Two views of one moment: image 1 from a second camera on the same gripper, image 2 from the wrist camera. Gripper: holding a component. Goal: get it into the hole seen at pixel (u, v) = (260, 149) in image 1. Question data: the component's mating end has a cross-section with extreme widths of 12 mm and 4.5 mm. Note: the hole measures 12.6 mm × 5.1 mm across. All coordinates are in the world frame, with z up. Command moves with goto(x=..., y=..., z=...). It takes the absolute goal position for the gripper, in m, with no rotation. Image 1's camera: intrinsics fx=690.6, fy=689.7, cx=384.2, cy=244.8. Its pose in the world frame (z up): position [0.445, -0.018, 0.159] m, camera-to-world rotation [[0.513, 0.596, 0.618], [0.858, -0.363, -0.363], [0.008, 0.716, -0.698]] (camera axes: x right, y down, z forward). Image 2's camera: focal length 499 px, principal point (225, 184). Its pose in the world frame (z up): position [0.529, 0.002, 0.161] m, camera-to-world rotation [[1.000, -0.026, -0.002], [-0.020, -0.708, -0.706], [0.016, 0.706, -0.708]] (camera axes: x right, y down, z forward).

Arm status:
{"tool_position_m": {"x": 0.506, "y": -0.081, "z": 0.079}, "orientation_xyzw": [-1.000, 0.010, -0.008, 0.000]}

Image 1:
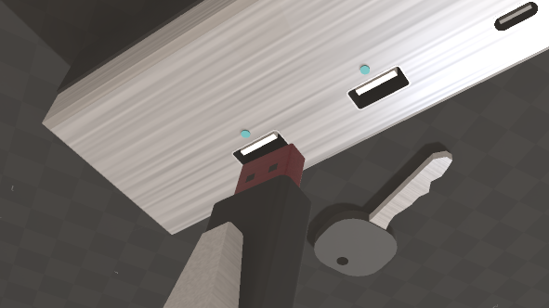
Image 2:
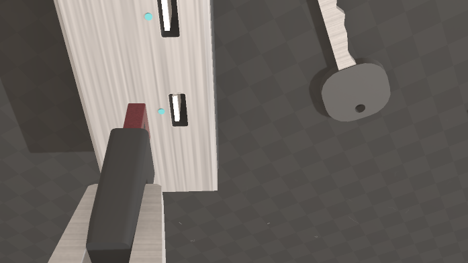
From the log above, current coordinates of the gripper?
{"x": 0.506, "y": -0.081, "z": 0.079}

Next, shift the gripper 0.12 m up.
goto(x=0.506, y=-0.081, z=0.199)

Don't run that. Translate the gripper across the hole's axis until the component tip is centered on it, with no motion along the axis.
goto(x=0.514, y=-0.094, z=0.079)
